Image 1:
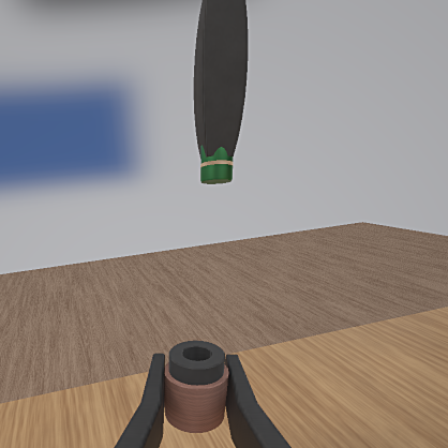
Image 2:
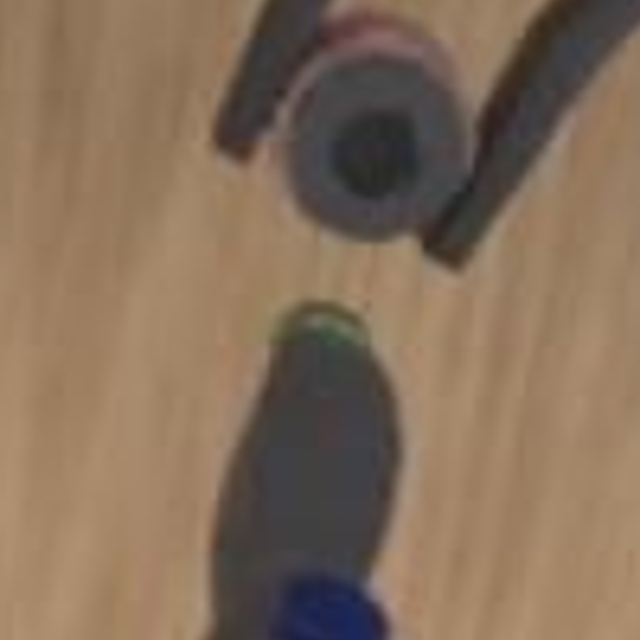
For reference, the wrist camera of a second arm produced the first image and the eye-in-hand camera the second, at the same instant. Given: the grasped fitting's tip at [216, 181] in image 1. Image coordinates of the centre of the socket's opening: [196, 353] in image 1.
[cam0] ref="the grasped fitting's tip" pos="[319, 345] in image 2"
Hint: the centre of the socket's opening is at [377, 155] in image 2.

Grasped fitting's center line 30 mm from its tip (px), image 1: [220, 33]
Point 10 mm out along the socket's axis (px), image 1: [198, 323]
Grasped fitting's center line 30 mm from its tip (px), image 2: [298, 552]
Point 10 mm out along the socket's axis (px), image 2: [383, 177]
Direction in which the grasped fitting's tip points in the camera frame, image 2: [0.15, -0.60, 0.79]
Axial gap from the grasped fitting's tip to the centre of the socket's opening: 46.5 mm
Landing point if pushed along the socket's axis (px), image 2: [305, 208]
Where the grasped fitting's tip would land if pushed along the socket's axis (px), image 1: [206, 341]
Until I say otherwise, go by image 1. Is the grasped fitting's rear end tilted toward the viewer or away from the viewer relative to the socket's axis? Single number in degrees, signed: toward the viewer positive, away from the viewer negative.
-11
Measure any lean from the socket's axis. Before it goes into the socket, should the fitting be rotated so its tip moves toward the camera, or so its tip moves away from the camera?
It should be rotated so its tip moves away from the camera.
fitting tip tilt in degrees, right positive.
2
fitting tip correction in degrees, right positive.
-2
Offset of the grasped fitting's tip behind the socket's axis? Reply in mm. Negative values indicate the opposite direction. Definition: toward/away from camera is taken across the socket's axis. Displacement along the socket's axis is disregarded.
7.9
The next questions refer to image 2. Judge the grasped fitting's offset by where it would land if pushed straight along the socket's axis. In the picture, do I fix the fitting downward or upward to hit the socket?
Fix it upward in the picture.
